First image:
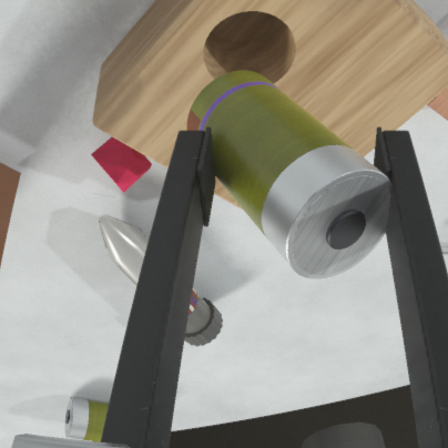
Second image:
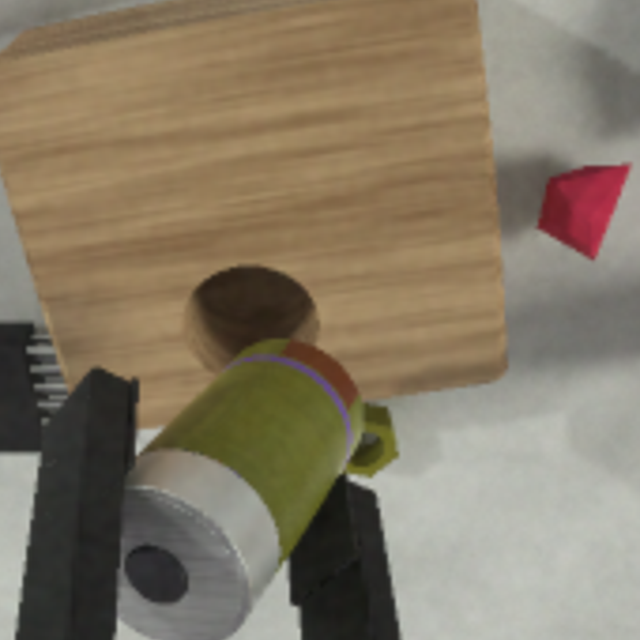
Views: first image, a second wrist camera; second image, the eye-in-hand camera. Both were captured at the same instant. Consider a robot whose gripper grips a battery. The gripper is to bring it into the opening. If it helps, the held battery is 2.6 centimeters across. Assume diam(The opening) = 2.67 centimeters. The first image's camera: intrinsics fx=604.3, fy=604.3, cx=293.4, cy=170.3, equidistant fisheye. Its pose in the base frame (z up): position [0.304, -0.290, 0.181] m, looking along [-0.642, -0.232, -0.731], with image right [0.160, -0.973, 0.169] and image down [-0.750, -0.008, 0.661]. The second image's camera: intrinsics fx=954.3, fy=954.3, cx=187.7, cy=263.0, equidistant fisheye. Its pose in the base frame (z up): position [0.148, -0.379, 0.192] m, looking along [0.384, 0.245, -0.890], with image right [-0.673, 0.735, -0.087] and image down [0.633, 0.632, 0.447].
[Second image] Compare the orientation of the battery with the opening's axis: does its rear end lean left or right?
Left
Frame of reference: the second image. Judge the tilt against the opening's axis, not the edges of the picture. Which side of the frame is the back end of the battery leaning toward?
Left
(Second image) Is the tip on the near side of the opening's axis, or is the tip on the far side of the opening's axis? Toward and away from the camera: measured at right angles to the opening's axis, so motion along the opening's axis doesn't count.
Far side
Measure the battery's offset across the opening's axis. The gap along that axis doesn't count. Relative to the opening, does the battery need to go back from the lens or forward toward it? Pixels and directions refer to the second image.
Forward toward the lens, 1.2 mm.
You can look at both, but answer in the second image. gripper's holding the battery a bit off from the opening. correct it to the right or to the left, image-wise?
to the left
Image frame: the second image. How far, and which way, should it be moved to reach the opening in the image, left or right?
7.9 mm left
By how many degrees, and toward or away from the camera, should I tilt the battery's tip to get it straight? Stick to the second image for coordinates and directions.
7 degrees, toward the camera.
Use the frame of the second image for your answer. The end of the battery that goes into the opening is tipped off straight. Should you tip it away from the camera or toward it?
toward
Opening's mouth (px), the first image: (249, 52)
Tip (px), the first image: (233, 117)
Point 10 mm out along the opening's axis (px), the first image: (253, 71)
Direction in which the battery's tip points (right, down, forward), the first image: [-0.51, -0.50, 0.71]
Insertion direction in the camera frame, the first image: [-0.17, -0.66, 0.73]
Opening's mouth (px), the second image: (250, 326)
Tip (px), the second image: (292, 407)
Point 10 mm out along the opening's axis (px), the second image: (249, 354)
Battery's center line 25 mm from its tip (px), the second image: (234, 479)
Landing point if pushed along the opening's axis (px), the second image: (291, 332)
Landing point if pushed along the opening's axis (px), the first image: (225, 65)
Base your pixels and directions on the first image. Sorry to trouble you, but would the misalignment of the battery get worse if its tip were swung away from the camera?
Yes
